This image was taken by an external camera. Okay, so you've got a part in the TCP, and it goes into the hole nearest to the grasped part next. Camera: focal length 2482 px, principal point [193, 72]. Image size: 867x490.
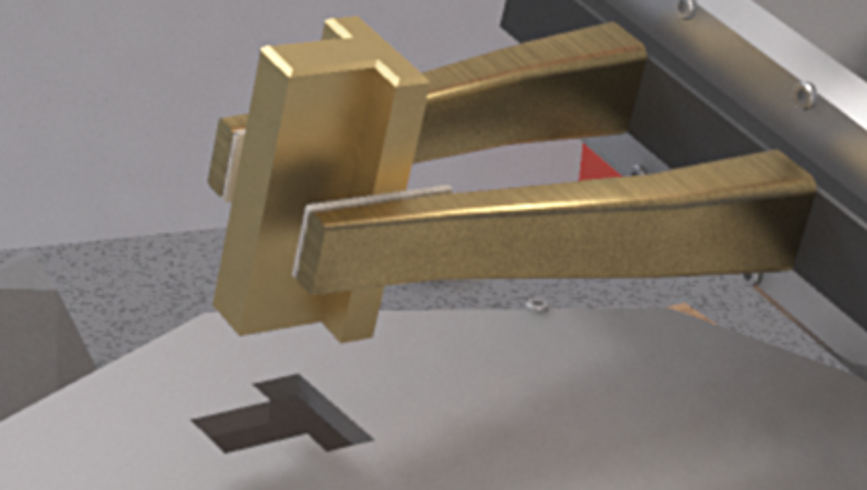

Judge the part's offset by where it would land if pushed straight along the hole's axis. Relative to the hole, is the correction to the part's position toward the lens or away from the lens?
Toward the lens

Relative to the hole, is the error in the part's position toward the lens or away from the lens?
Away from the lens

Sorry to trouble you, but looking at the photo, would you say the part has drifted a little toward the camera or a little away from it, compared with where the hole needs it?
away

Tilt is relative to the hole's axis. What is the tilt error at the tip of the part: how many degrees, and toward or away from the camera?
5° away from the camera

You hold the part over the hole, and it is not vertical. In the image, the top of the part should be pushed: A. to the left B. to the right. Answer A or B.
A
